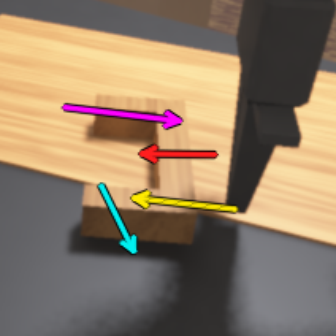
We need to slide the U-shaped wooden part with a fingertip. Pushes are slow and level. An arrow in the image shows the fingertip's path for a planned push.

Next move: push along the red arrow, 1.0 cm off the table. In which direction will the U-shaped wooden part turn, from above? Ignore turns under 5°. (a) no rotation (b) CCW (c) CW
b
